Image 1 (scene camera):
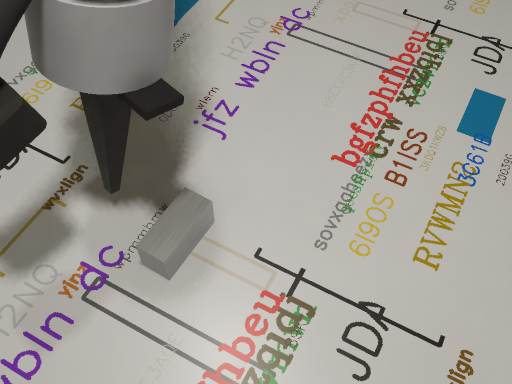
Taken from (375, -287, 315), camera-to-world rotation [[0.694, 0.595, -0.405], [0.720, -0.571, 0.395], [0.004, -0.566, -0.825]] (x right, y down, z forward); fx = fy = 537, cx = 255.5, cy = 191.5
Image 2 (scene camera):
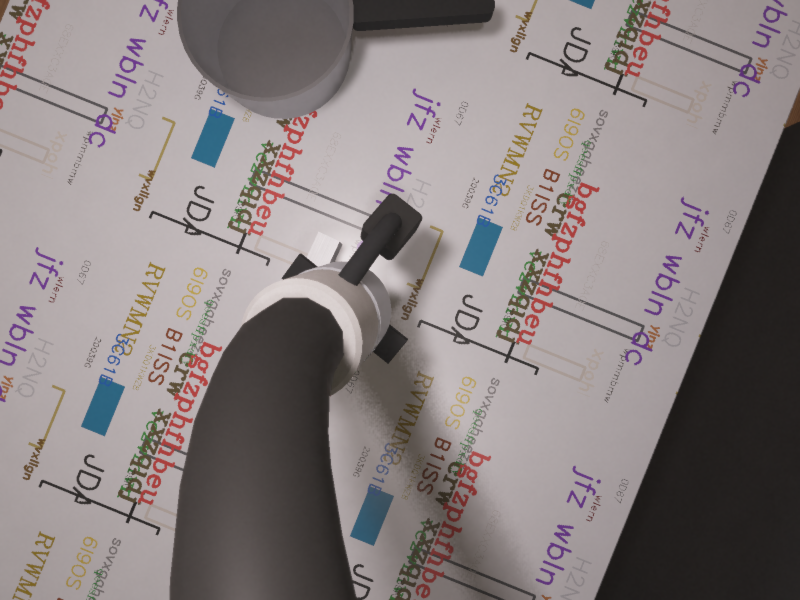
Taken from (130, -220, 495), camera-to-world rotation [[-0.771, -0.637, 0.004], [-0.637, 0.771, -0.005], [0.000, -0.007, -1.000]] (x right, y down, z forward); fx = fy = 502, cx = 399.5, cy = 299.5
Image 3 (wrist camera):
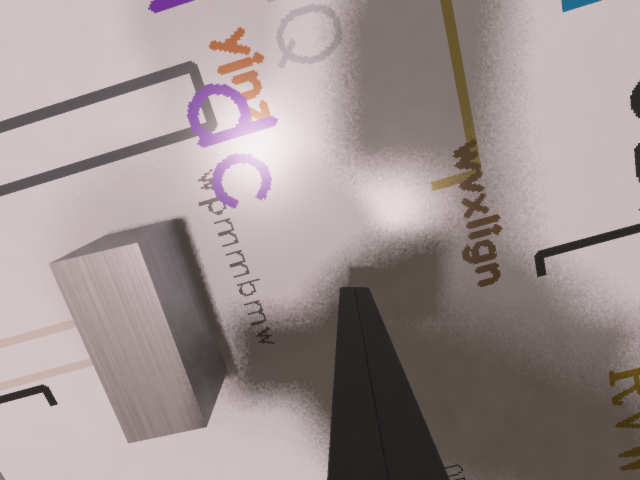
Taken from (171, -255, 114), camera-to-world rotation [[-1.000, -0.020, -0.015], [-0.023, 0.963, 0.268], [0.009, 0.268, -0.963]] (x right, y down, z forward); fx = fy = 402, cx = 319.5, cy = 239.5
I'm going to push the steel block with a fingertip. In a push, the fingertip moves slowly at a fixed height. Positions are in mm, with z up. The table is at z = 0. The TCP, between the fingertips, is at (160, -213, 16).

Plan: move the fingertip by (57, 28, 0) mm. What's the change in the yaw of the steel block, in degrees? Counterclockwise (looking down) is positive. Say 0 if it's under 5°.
-41

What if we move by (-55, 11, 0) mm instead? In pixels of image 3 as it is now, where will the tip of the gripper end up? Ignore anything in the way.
(551, 338)

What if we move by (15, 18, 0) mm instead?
(294, 355)

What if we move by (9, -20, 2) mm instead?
(319, 223)

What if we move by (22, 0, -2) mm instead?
(271, 291)
